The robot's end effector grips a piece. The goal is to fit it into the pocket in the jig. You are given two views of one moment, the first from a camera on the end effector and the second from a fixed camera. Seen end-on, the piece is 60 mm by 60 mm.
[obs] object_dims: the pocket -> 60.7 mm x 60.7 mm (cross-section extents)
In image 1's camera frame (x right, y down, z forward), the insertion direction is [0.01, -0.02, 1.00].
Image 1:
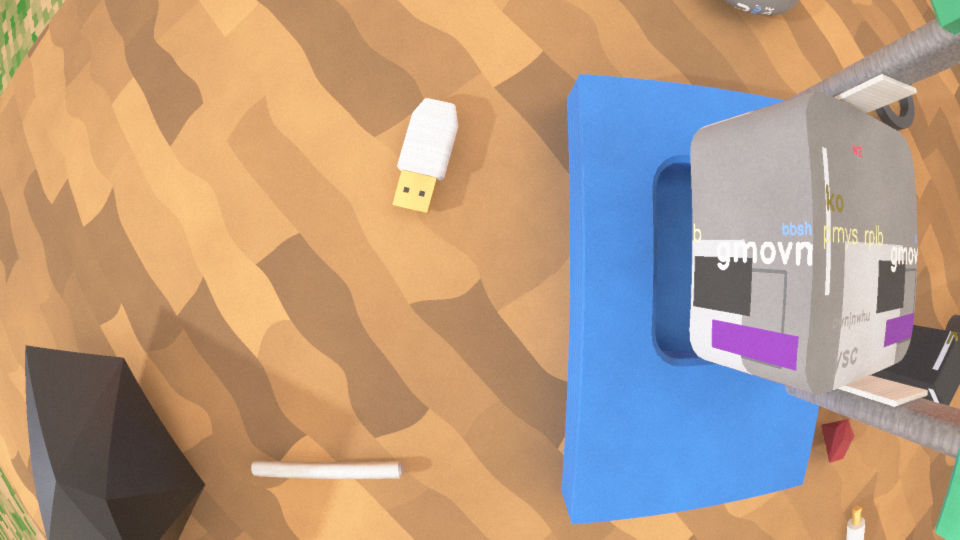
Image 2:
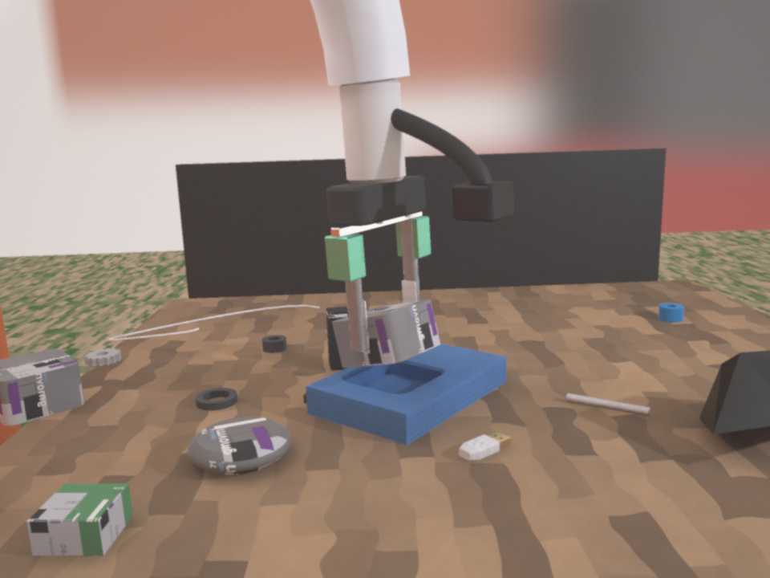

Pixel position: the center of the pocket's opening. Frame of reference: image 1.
(744, 261)

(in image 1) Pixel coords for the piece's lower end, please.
(768, 244)

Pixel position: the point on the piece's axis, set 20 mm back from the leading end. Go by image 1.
(825, 244)

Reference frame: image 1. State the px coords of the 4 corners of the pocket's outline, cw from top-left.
(657, 159), (808, 173), (807, 349), (655, 362)

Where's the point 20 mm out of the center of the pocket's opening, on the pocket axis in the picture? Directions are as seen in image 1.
(780, 262)

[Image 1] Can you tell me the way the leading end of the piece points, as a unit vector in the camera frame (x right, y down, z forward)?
[-0.25, -0.04, 0.97]

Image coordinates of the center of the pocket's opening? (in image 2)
(393, 374)

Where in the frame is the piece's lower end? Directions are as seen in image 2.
(391, 355)

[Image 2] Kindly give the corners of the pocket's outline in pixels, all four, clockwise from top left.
(338, 378), (386, 357), (447, 370), (401, 394)

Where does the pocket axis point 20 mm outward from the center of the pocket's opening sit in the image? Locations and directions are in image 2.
(392, 350)

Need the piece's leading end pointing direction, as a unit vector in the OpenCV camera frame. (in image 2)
[0.22, 0.97, 0.05]

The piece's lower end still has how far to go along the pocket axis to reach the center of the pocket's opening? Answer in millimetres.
17.5 mm

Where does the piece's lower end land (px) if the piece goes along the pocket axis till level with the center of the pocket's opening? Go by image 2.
(392, 377)

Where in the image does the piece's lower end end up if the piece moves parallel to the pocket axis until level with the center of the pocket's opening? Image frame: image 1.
(737, 245)

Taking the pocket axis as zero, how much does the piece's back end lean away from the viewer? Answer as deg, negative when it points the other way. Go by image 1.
15

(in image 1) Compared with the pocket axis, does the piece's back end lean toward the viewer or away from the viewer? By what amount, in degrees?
15 degrees away

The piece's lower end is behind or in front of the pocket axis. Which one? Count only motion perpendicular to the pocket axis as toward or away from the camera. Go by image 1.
in front

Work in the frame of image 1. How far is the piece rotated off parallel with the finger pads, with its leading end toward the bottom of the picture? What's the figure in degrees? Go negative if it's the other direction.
-3
